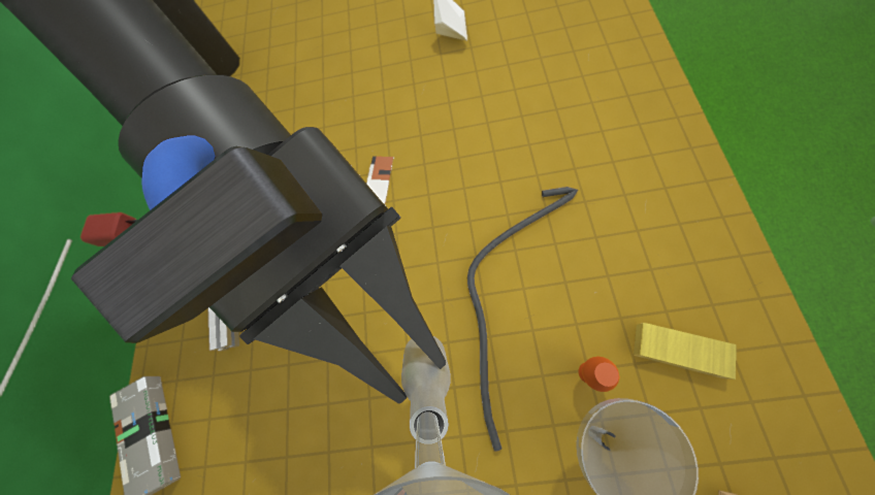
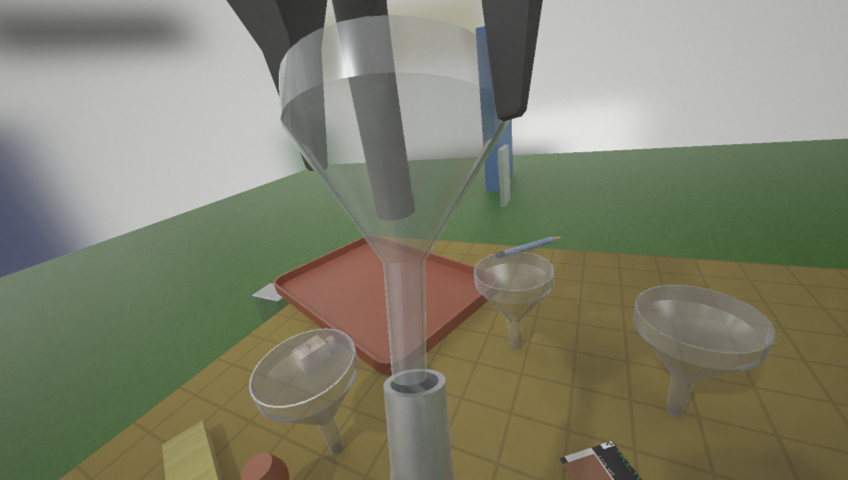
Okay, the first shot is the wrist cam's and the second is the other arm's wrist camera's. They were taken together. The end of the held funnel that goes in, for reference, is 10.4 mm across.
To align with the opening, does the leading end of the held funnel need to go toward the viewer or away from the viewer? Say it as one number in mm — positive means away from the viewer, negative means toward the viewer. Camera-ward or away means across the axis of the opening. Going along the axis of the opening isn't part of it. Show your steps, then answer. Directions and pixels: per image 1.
Image 1: tip at (427, 421), opening at (429, 425)
Image 2: tip at (409, 378), opening at (414, 381)
Let g be the gap along the axis, d the offset away from image 1's camera, and s the offset to the right in image 1
s ≈ -0.5 mm
In image 1 it looks -1.3 mm out along the axis: 0.5 g + 0.87 d = -1.3
In image 2 it looks 0.9 mm out along the axis: 0.91 g + 0.32 d + 0.24 s = 0.9
Solving: g = 2.1 mm, d = -2.7 mm
=> 2.7
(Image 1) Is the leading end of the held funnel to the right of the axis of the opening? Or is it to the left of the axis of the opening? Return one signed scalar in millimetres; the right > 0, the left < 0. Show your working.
Tip at (427, 421), opening at (429, 425)
Gap along the axis ≈ 2.0 mm
Pushed straight in, it lands at (427, 419)
Its miss has a component of 1.3 px to the left
Scale that way ≈ 2.48 px/mm
Offset = 1.3 / 2.48 = 0.5 mm
=> -0.5
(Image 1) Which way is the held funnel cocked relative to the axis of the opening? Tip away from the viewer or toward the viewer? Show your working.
Tip at (427, 421)
30 mm back along its center line: (430, 480)
If it were straight, that would be at (430, 474)
The difference has a component of 6.0 px away from the viewer
At about 3.13 px/mm, that's 6.0 / 3.13 = 1.9 mm
Its rear end leans asin(1.9 / 30) = 4° that way, so its tip points toward the viewer
=> toward
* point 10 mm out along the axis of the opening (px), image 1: (429, 440)
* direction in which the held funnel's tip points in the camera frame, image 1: [-0.06, -0.10, 0.99]
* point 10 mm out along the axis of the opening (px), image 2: (411, 342)
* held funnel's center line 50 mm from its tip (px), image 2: (400, 175)
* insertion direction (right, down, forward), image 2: [0.08, 1.00, 0.01]
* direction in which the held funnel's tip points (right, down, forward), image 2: [0.05, 1.00, -0.04]
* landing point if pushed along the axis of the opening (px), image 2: (410, 386)
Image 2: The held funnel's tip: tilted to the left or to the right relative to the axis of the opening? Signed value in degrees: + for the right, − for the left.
-2
